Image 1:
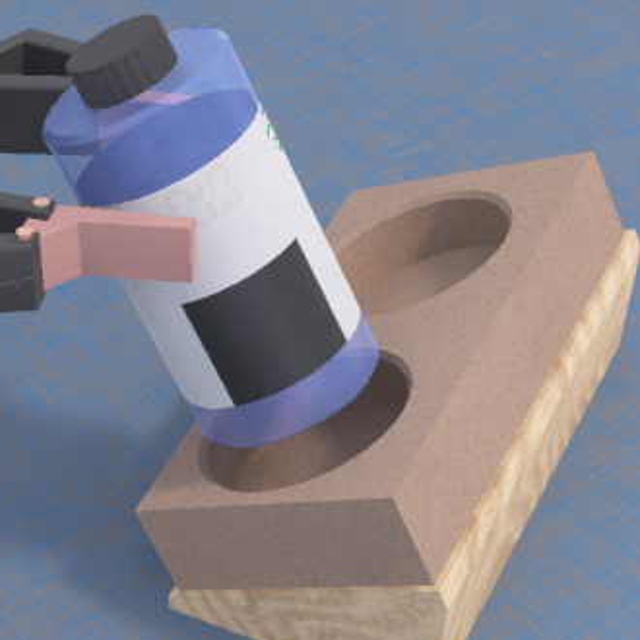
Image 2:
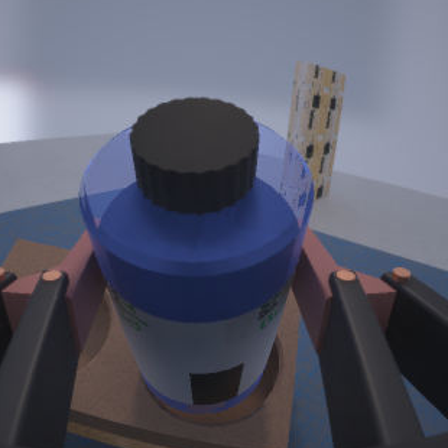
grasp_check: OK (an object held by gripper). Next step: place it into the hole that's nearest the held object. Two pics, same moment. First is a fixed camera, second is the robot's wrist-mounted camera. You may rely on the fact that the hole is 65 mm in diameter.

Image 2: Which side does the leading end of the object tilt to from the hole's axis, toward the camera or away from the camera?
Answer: Away

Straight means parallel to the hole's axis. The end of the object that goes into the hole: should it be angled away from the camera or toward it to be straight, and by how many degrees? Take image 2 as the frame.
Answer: Toward the camera, 2°

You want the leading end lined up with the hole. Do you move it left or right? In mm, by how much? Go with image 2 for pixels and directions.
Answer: Right, 4.5 mm

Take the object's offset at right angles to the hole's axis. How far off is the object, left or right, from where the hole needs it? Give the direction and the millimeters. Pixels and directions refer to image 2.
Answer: 4.5 mm left

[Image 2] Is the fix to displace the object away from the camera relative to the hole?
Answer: Yes

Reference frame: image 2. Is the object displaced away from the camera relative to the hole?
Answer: No

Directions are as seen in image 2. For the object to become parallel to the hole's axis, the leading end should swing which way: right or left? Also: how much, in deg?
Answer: Left, 1 degree
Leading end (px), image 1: (291, 391)
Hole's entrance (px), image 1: (302, 418)
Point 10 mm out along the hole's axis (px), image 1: (290, 392)
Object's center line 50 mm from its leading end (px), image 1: (221, 256)
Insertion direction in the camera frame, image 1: [0.47, 0.74, 0.48]
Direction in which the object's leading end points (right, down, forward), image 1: [0.48, 0.75, 0.45]
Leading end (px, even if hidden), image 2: (202, 355)
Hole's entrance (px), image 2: (211, 357)
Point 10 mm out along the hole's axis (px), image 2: (212, 348)
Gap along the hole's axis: 7.2 mm
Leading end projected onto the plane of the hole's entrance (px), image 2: (202, 361)
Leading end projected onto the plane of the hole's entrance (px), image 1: (300, 410)
